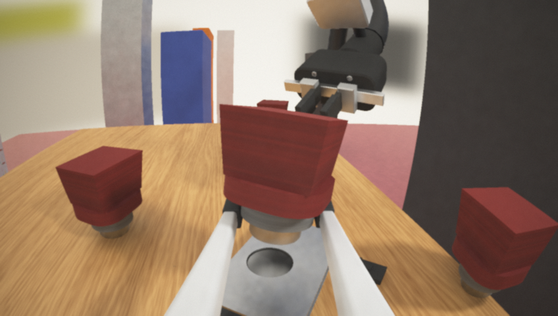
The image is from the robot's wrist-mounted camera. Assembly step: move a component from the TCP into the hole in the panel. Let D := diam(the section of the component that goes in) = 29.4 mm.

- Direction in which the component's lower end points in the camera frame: [-0.14, 0.97, 0.20]
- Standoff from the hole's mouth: 32 mm
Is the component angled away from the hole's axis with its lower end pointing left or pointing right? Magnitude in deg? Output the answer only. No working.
Left, 6°
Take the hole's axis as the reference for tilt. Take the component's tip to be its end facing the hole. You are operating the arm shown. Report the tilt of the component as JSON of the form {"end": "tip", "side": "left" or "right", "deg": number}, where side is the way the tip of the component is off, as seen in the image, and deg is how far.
{"end": "tip", "side": "left", "deg": 6}
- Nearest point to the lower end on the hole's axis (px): (270, 221)
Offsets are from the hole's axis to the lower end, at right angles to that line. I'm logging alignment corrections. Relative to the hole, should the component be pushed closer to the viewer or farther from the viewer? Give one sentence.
It should be pushed farther from the viewer.
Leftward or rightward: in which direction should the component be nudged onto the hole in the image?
Leftward
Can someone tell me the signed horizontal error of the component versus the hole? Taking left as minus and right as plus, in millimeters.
+2 mm
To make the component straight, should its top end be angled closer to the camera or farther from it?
It should be angled closer to the camera.
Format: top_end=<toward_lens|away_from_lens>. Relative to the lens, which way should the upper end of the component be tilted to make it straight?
top_end=toward_lens
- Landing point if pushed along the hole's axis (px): (273, 274)
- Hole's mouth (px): (269, 261)
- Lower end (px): (274, 232)
